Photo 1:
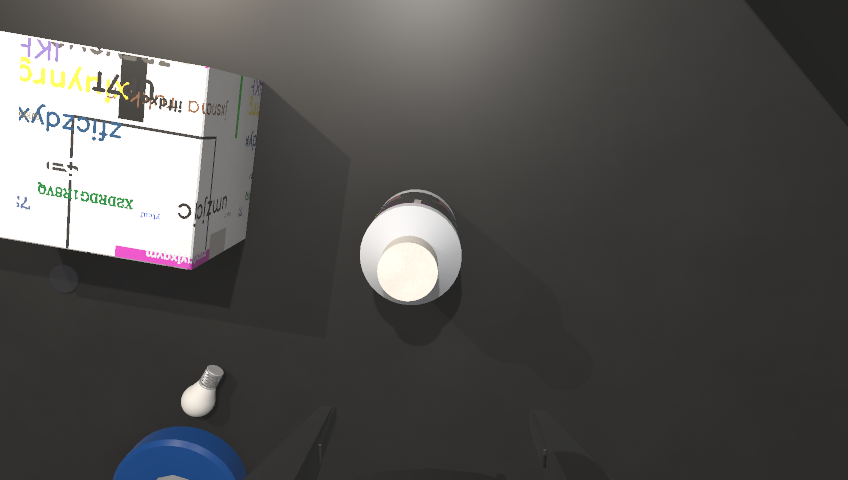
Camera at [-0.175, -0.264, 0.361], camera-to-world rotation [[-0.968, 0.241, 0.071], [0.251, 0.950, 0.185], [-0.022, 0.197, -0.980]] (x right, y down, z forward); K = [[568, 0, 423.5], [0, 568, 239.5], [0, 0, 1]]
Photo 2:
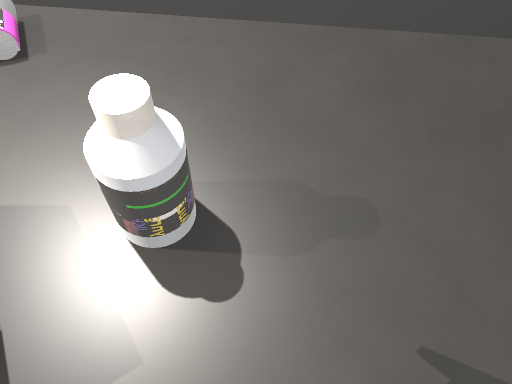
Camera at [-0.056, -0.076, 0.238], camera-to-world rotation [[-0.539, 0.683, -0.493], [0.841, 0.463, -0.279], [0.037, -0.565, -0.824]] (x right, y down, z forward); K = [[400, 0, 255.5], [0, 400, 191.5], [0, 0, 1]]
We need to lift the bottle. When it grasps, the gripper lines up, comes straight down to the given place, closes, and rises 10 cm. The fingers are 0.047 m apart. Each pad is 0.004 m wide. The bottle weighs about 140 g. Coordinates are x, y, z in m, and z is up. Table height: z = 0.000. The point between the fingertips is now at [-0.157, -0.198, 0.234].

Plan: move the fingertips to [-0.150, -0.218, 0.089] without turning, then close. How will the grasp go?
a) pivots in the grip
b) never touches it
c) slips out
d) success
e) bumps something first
c

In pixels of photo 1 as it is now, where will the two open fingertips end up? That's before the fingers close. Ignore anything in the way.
[363, 230] and [459, 232]
